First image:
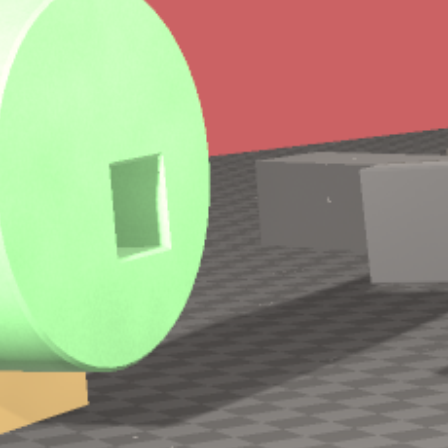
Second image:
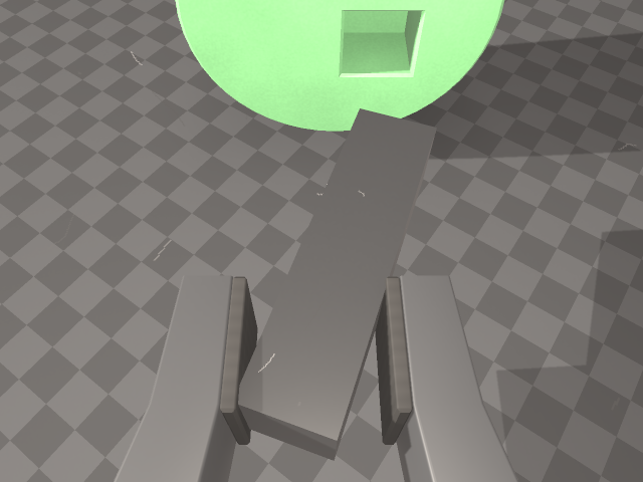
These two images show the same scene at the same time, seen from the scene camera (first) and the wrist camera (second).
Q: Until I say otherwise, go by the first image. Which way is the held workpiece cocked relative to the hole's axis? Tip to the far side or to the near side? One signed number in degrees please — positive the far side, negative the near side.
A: 19.3
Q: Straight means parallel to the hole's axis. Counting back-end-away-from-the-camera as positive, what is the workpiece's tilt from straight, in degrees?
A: -19.3 degrees
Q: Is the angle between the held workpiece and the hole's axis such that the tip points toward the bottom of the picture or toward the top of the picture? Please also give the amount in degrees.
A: up, 3.1 degrees
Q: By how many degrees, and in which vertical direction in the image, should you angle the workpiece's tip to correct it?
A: 3.1° down
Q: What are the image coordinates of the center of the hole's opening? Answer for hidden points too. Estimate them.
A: (140, 207)
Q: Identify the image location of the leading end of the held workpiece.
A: (289, 197)
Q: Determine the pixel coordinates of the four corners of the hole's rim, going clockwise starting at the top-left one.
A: (111, 166), (161, 156), (169, 246), (119, 258)
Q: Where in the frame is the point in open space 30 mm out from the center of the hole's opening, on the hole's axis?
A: (266, 203)
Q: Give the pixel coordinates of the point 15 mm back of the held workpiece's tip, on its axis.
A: (340, 200)
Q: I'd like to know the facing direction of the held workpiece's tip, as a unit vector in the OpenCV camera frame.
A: [-0.61, 0.05, 0.79]
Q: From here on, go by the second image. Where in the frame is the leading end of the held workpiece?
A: (393, 144)
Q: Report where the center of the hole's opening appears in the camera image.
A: (379, 45)
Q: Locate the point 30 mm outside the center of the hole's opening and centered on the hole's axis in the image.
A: (388, 130)
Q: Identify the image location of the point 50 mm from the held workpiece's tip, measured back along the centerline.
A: (317, 349)
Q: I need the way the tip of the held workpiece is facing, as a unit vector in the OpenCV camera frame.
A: [0.33, -0.80, 0.50]
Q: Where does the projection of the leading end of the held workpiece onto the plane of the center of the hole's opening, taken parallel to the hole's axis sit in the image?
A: (382, 43)
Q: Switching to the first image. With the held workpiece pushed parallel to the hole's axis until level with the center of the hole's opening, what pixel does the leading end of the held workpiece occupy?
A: (141, 202)
